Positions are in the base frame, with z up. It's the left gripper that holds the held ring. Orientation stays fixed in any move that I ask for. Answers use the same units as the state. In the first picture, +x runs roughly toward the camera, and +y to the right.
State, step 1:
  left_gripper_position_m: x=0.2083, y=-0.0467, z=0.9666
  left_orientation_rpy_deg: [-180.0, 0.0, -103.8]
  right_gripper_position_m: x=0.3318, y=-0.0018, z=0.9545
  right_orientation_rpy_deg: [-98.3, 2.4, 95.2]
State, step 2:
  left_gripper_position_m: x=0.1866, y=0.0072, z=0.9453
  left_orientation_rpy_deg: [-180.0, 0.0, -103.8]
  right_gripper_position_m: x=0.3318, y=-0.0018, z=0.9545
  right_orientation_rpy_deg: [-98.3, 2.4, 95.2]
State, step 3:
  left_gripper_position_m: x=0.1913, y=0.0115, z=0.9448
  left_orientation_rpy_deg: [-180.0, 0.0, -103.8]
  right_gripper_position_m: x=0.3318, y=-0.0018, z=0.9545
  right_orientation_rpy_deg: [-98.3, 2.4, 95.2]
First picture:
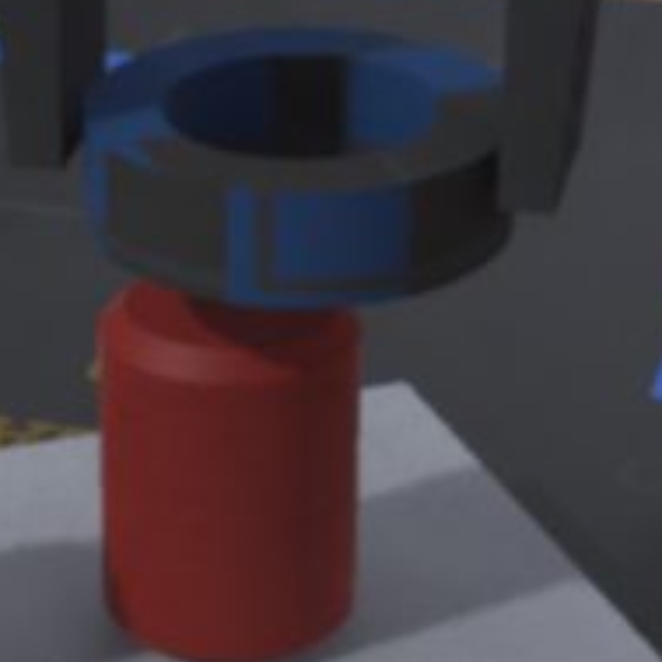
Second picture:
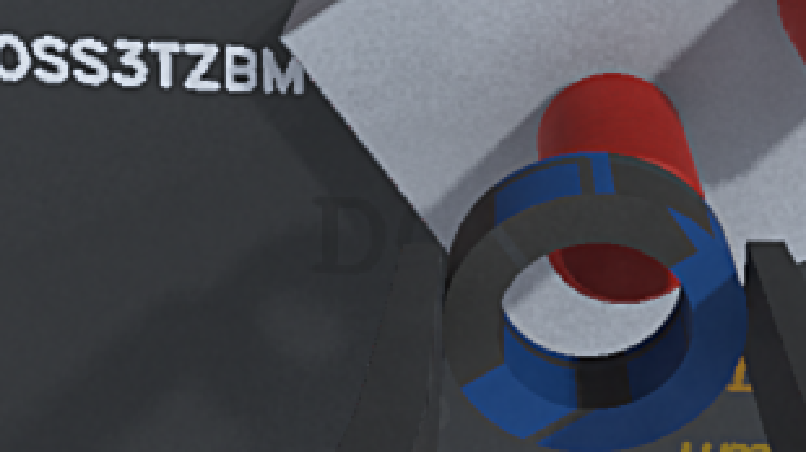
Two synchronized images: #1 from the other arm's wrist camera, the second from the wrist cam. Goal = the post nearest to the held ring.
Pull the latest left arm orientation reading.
[-180.0, 0.0, -103.8]

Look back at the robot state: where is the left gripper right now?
x=0.1913, y=0.0115, z=0.9448
